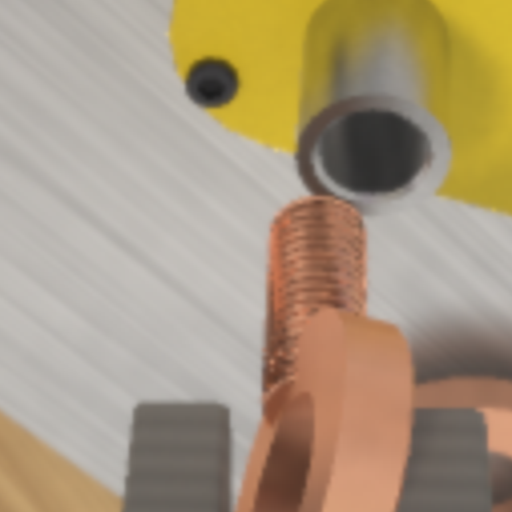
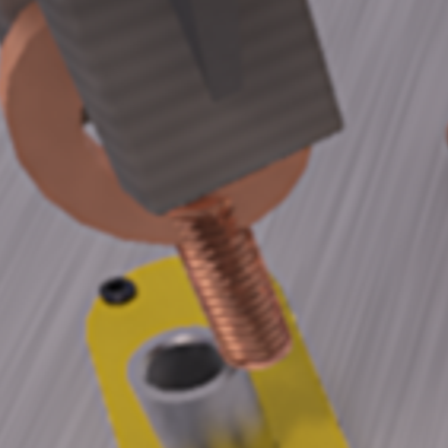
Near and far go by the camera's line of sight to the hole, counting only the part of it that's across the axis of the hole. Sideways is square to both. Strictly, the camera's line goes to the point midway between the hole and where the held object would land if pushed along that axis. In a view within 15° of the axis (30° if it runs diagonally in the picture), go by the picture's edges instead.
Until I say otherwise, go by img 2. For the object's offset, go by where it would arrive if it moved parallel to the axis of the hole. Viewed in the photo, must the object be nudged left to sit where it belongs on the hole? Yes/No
Yes
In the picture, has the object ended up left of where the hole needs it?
No
